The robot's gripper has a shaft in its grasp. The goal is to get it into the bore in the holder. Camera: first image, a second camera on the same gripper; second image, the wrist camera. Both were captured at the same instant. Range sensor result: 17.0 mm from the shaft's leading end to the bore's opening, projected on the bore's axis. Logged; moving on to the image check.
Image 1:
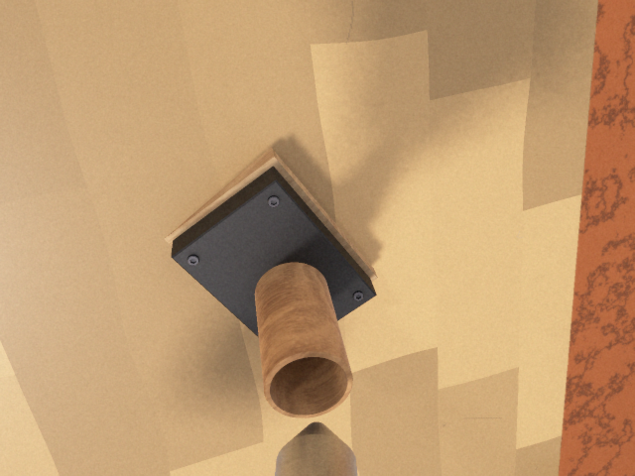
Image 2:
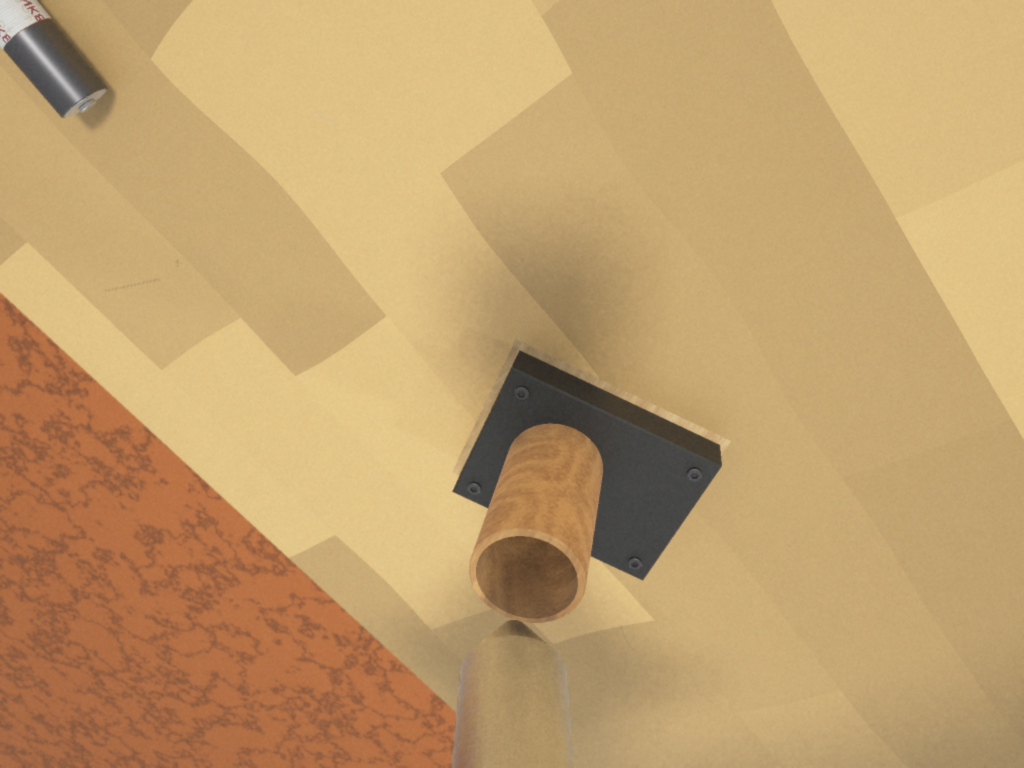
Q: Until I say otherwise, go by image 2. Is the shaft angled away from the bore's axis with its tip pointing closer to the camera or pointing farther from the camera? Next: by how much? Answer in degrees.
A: 2° farther
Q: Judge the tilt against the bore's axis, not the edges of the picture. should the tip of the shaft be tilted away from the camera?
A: no
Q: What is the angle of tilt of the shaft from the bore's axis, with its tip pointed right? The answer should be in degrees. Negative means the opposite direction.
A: -10
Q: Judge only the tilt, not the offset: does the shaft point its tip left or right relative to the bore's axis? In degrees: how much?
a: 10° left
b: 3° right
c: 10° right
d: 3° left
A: a
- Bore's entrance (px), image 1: x=309, y=386
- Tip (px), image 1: x=316, y=429
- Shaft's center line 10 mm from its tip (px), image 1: x=316, y=456
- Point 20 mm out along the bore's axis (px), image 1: x=318, y=437
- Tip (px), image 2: x=513, y=630
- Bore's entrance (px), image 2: x=526, y=578
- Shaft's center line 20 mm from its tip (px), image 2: x=513, y=704
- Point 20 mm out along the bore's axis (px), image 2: x=510, y=640
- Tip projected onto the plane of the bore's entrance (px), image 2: x=526, y=578
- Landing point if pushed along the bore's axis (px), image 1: x=308, y=386
